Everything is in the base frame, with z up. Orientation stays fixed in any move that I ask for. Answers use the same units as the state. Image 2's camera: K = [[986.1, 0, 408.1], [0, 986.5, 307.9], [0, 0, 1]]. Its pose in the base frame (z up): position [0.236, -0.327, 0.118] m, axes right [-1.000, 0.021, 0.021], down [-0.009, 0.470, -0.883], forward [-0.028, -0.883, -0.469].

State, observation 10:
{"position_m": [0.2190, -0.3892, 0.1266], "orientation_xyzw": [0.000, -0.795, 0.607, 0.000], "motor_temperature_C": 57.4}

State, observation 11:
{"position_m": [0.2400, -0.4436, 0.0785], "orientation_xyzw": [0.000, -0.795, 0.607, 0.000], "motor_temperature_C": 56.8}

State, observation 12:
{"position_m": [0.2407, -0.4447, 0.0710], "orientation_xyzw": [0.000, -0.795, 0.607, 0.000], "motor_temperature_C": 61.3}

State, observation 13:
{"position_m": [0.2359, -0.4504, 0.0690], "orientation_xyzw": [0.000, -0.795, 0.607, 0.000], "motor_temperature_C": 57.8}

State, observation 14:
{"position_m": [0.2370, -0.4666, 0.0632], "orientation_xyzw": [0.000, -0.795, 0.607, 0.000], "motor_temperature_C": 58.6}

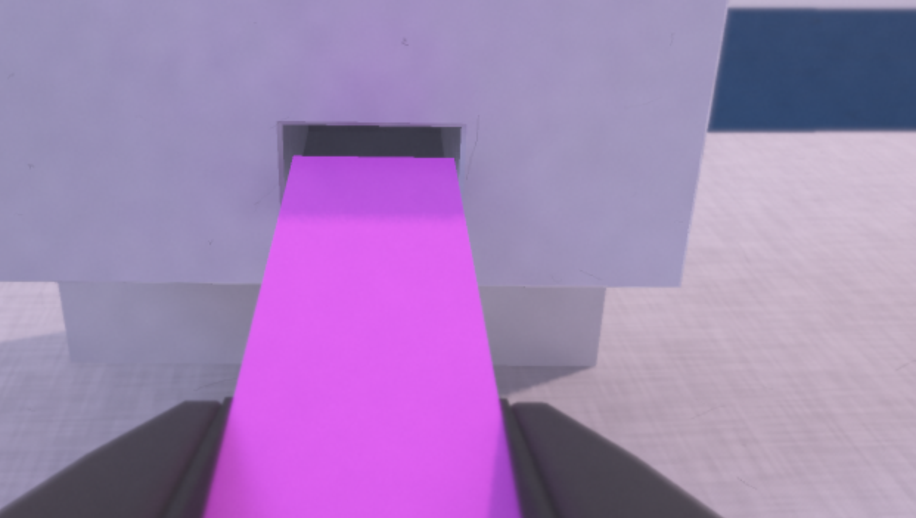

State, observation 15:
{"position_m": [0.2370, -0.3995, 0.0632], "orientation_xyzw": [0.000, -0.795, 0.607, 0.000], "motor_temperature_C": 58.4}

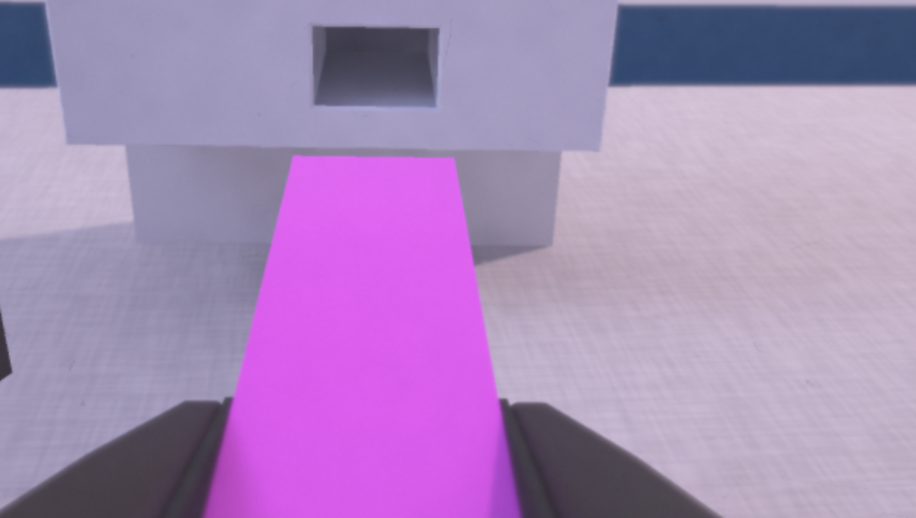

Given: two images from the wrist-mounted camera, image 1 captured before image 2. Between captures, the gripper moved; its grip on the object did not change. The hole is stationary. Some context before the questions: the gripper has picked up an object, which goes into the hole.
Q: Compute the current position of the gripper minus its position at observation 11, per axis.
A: [-0.0030, 0.0441, -0.0153]
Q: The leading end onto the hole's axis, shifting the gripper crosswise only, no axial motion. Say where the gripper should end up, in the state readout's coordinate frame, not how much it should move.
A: [0.2373, -0.3995, 0.0646]
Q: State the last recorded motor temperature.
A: 58.4 C
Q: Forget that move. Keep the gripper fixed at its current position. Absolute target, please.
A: [0.2370, -0.3995, 0.0632]
